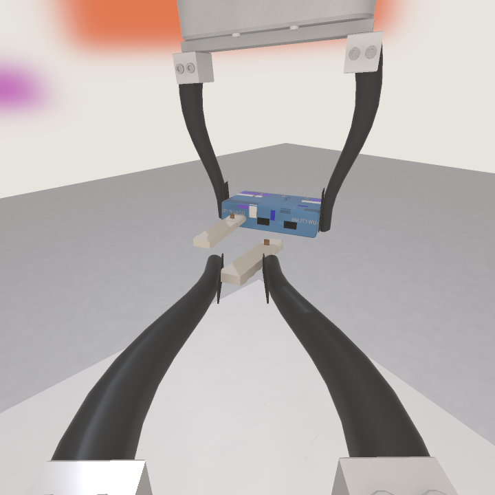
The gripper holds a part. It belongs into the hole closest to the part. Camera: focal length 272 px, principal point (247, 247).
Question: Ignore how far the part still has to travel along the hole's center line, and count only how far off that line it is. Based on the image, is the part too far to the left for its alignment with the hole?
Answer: Yes
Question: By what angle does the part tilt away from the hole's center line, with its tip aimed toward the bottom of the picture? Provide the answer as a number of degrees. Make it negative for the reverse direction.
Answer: 4
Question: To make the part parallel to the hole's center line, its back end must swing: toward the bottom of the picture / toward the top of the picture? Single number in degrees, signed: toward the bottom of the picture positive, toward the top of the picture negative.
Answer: 4
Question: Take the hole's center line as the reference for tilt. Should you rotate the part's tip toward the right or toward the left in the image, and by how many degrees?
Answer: Toward the left, 5°
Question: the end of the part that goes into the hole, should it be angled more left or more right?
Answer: left
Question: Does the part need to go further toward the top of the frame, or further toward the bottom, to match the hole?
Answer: Further toward the top
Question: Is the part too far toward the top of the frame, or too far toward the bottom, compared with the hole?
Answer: Too far toward the bottom
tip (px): (276, 241)
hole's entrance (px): (290, 225)
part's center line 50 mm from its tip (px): (244, 267)
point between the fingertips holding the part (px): (243, 262)
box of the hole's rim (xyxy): [283, 221, 296, 229]
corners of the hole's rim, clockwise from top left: (284, 221), (296, 222), (295, 229), (283, 227)
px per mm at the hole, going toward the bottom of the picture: 1.3
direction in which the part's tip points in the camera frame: [0.43, -0.28, 0.86]
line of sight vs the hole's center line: 21°
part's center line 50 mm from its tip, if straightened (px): (251, 275)
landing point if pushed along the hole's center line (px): (286, 228)
